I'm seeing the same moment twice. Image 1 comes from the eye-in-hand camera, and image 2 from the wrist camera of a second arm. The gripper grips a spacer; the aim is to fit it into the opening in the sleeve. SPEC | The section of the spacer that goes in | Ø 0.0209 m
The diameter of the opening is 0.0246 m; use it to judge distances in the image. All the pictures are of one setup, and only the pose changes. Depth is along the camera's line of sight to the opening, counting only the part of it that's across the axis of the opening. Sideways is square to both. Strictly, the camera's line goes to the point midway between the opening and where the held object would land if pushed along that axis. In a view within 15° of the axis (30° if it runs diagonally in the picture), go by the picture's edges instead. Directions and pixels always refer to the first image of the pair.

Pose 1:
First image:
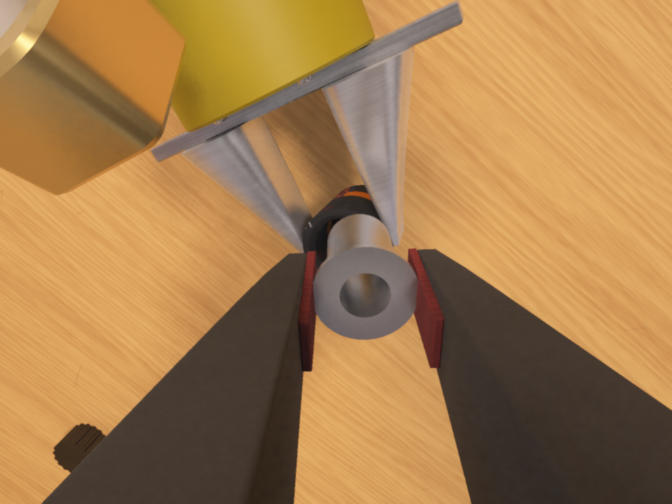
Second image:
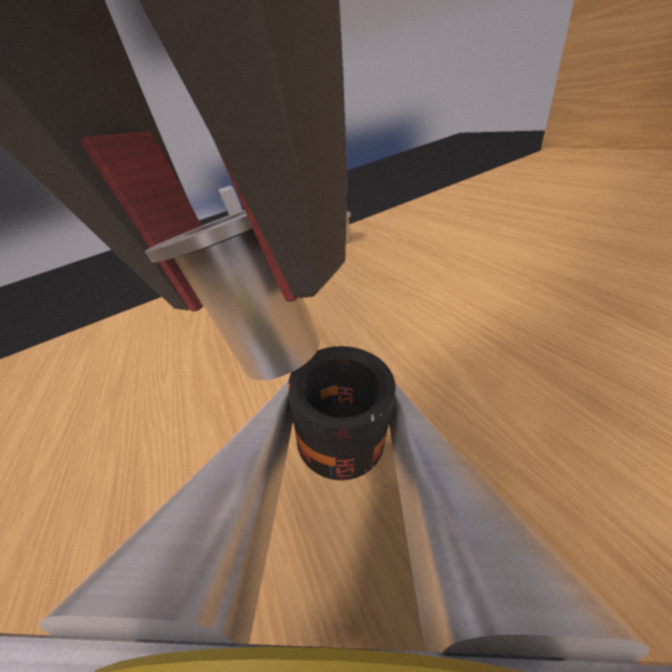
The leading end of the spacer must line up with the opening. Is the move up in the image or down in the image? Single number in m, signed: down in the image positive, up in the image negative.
0.0125

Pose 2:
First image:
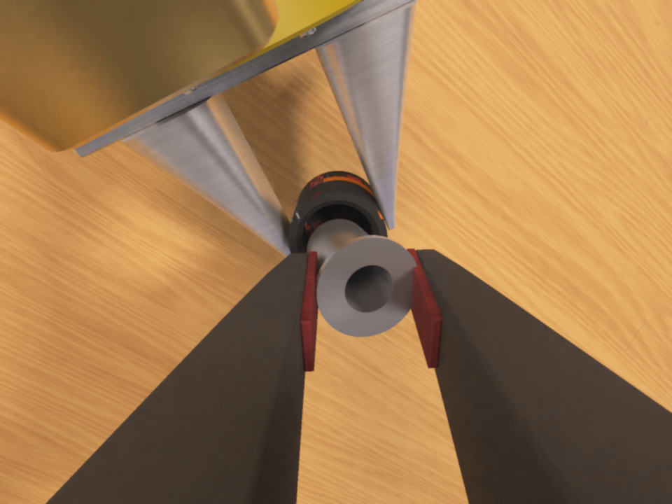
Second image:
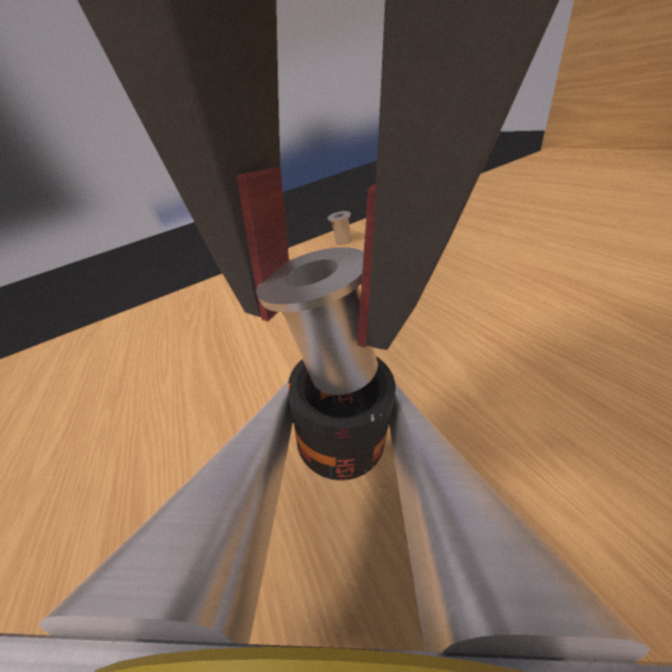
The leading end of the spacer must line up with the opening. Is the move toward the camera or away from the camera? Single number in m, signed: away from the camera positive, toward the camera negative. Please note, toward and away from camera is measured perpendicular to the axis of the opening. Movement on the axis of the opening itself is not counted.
-0.0015

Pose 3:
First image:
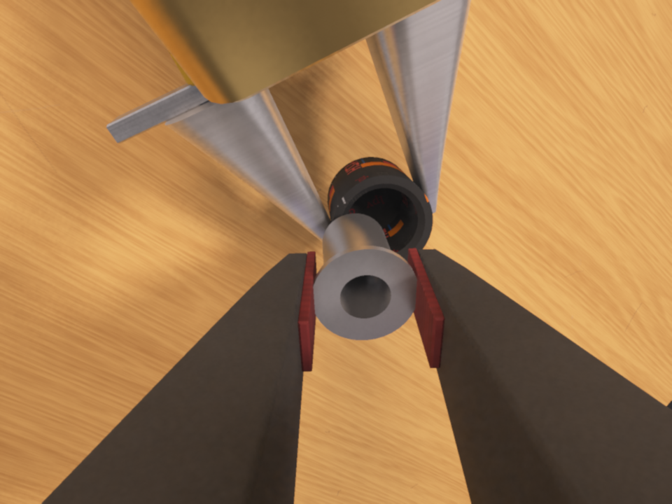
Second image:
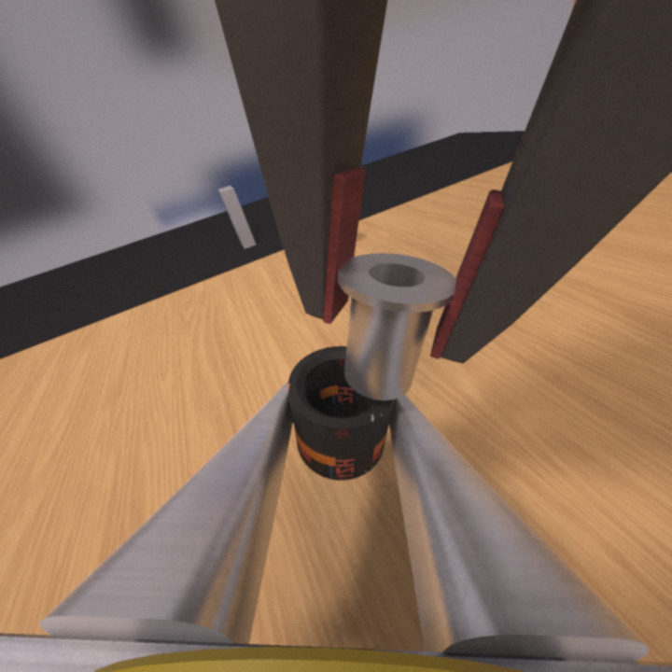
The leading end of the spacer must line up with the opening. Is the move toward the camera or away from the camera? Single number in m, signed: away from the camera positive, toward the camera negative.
-0.0004

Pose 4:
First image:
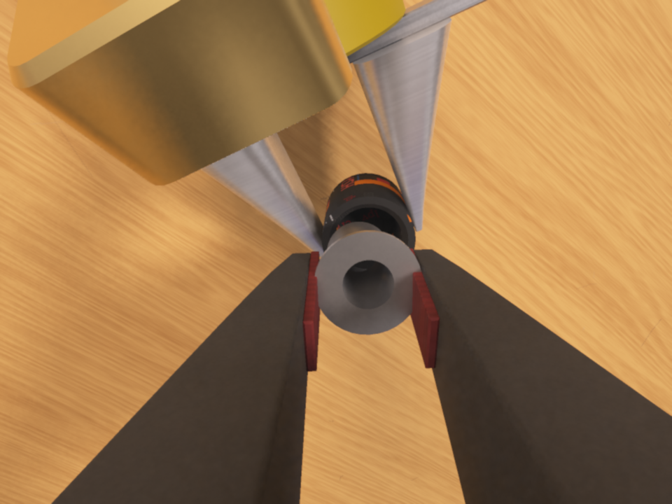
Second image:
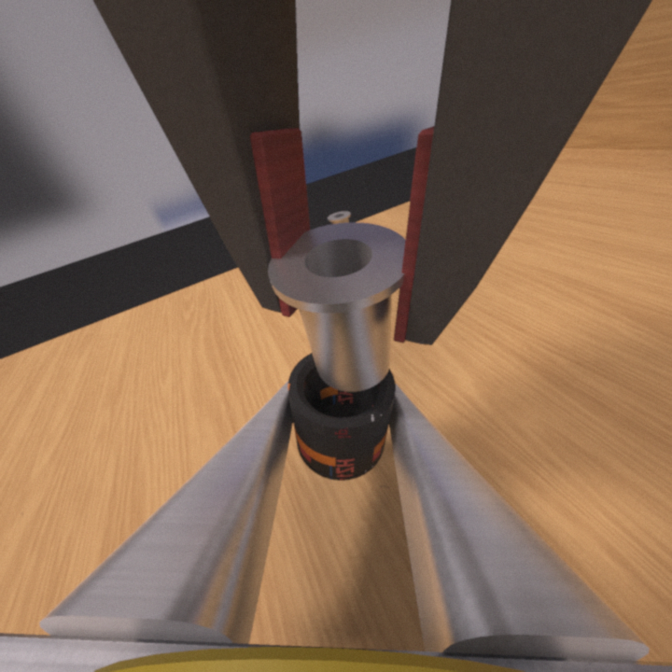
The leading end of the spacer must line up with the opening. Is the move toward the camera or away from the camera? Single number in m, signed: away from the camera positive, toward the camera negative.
0.0016

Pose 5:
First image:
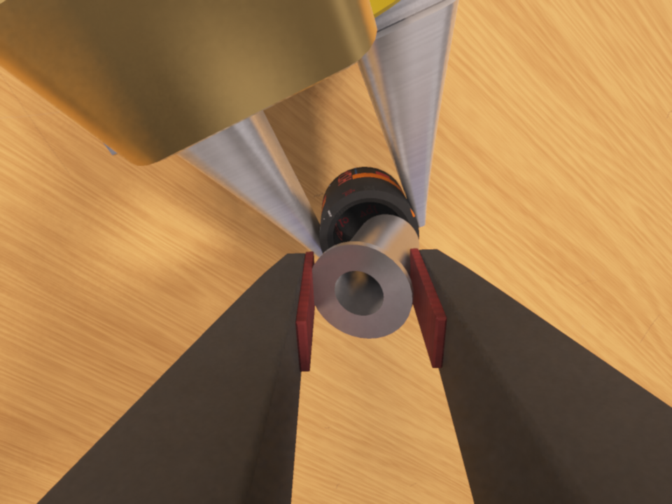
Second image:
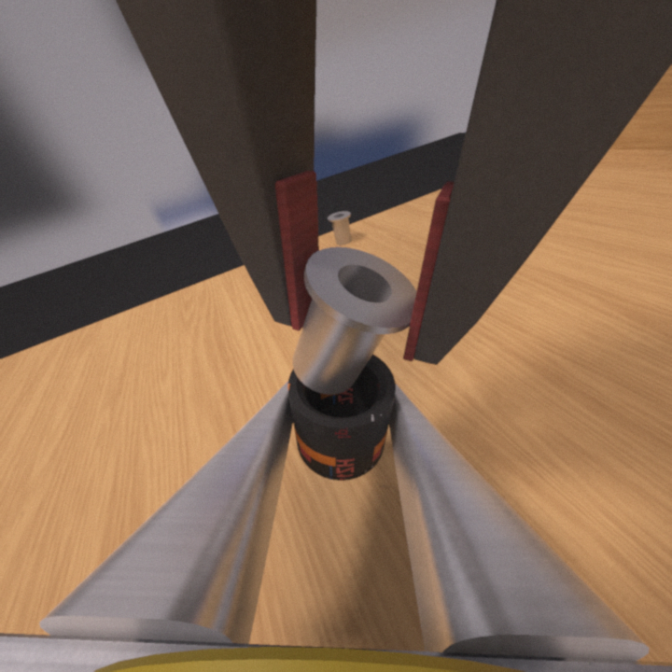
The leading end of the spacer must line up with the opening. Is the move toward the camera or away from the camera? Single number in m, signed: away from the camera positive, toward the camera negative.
-0.0017

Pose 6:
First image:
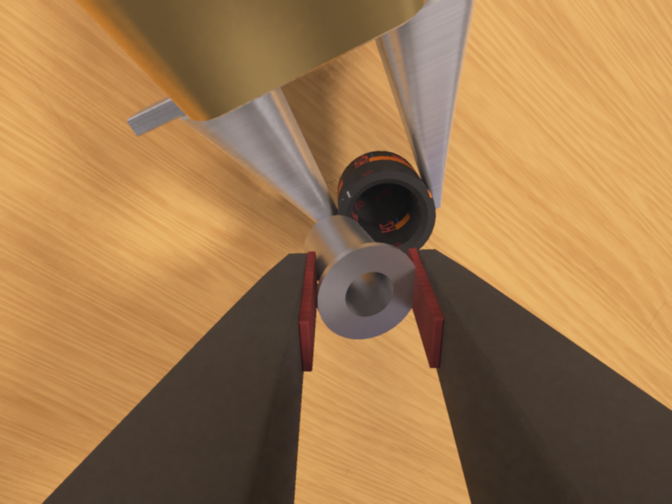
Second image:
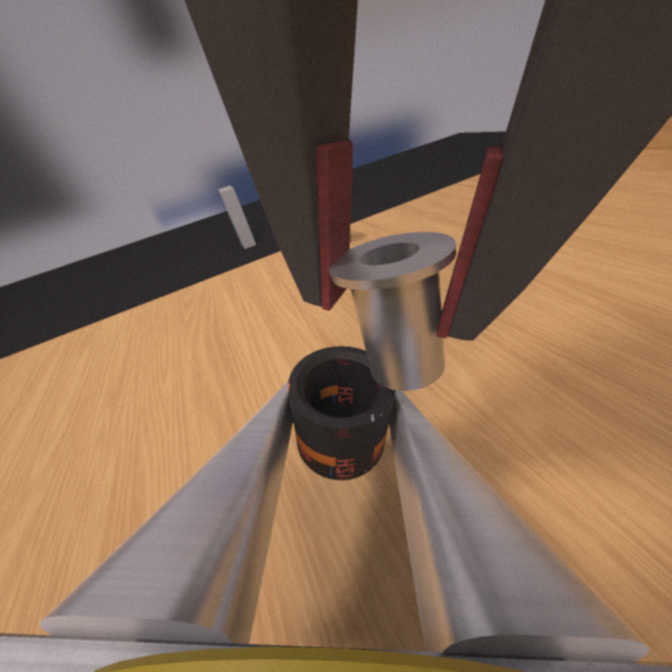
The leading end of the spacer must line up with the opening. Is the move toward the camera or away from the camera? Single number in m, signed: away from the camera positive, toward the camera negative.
-0.0025
